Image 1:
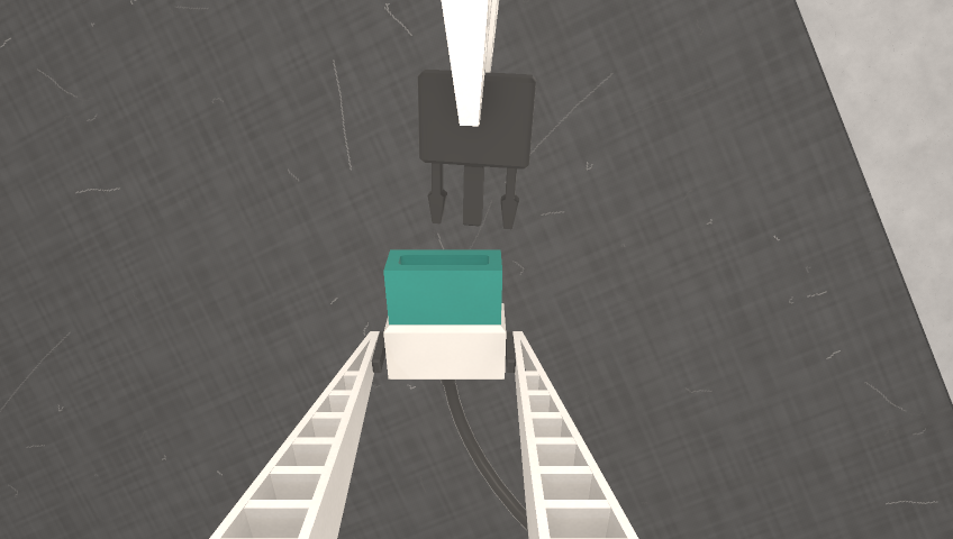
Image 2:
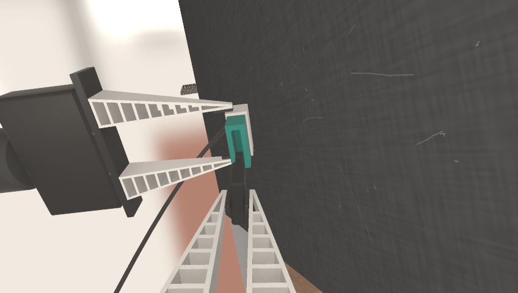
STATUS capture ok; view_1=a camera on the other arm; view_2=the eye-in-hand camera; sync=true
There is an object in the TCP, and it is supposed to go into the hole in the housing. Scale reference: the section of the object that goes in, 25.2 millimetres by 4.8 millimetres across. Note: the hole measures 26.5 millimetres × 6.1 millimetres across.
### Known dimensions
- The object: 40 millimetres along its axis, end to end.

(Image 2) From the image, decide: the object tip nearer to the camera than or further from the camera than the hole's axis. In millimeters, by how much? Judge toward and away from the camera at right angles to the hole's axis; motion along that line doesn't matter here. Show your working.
Image 2: tip at (239, 166), hole at (238, 147)
Image 1: tip at (472, 222), hole at (444, 259)
Let g be the gap along the axis, d the offset away from image 2's camera, and s the offset to the right in image 2
s ≈ 2.4 mm
In image 2 it looks 12.3 mm out along the axis: 0.45 g + 0.89 d - 0.01 s = 12.3
In image 1 it looks 10.2 mm out along the axis: 0.88 g - 0.14 d + 0.45 s = 10.2
Solving: g = 11.6 mm, d = 8.0 mm
=> further, 8.0 mm

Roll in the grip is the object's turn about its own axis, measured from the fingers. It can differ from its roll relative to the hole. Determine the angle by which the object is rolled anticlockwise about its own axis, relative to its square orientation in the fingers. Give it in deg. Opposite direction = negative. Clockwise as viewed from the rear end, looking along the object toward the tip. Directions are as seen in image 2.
0

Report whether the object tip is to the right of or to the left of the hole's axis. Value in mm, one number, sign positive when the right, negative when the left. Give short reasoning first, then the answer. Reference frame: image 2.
Tip at (239, 166), hole at (238, 147)
Gap along the axis ≈ 11.6 mm
Pushed straight in, it lands at (240, 158)
Its miss has a component of 3.5 px to the right
Scale that way ≈ 1.44 px/mm
Offset = 3.5 / 1.44 = 2.4 mm
=> 2.4

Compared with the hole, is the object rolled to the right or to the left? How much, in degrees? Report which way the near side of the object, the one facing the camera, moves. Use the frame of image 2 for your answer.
right, 7°

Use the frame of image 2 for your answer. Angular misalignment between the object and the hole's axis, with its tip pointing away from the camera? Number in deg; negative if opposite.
-2

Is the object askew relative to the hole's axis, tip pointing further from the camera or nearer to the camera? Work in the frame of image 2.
nearer
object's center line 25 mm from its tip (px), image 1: (475, 134)
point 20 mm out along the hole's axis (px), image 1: (442, 195)
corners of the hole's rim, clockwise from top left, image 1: (400, 255), (489, 255), (489, 264), (397, 264)
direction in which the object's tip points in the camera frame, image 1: [-0.03, 0.88, 0.48]
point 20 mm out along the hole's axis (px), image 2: (236, 161)
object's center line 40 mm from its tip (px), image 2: (237, 205)
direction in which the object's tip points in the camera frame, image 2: [-0.03, -0.47, 0.88]
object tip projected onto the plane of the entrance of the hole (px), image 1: (472, 259)

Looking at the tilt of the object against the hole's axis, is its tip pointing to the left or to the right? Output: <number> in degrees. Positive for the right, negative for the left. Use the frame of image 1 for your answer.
-2
